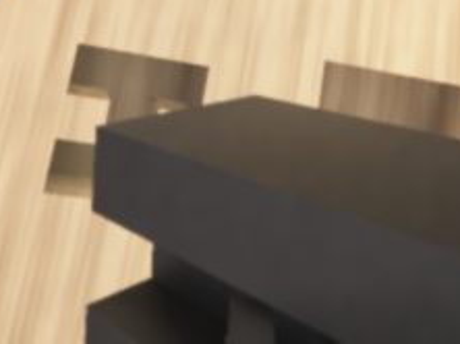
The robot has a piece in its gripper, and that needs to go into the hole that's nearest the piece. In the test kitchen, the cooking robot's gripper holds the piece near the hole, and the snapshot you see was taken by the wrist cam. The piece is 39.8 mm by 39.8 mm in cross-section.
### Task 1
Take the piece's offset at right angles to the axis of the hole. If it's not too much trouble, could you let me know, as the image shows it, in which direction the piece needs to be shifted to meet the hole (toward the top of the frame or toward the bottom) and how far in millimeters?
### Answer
Toward the top of the frame, 1.5 mm

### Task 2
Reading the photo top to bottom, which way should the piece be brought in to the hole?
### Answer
Toward the top

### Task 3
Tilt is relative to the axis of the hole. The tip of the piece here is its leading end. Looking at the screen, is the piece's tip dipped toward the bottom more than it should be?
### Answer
No

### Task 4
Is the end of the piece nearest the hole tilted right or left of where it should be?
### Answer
left

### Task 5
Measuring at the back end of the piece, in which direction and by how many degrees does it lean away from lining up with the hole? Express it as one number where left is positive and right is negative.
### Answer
-31°

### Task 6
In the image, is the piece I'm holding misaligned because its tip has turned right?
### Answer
No

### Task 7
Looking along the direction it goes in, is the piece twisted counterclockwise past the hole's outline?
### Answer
Yes.

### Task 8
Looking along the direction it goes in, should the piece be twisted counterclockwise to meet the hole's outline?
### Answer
No.

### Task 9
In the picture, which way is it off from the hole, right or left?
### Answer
right

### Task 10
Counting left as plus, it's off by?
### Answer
-1.1 mm

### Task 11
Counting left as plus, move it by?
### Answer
1.1 mm
